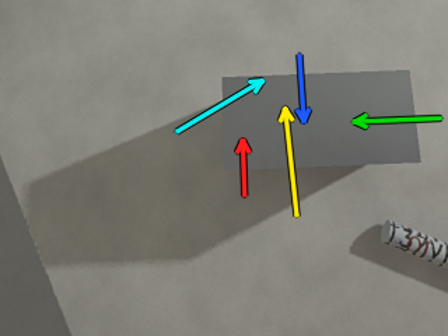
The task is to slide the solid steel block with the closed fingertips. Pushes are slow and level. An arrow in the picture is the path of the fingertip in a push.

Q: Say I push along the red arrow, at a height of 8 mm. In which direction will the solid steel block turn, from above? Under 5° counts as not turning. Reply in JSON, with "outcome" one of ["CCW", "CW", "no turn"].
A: {"outcome": "CW"}
